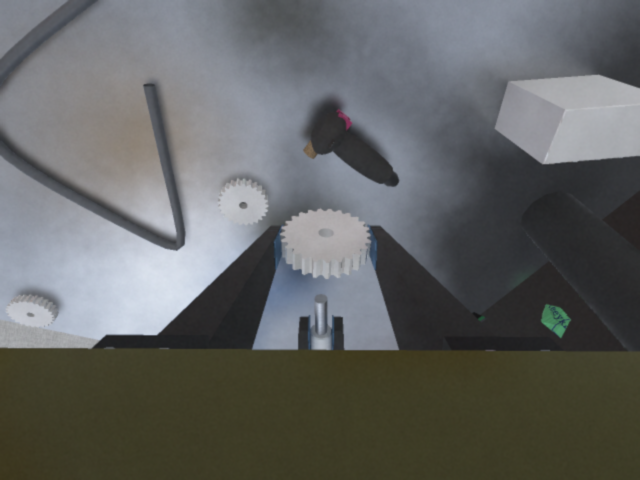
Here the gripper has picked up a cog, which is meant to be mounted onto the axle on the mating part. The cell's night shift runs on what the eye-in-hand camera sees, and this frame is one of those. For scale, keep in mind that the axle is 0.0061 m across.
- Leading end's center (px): [325, 248]
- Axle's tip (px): [320, 298]
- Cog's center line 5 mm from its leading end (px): [325, 238]
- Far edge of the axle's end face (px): [320, 294]
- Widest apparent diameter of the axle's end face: 13 px
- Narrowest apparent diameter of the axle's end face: 10 px
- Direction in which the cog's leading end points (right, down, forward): [-0.03, 0.80, 0.60]
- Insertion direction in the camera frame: [0.01, 0.81, 0.59]
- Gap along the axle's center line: 2.5 cm
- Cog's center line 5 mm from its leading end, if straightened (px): [325, 238]
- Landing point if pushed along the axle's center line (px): [325, 289]

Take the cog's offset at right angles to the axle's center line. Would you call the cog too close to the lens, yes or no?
No

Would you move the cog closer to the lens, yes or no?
Yes

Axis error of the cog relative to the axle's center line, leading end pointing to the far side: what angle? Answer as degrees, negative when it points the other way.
1.0

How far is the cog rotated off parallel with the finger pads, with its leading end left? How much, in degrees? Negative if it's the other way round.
2.0
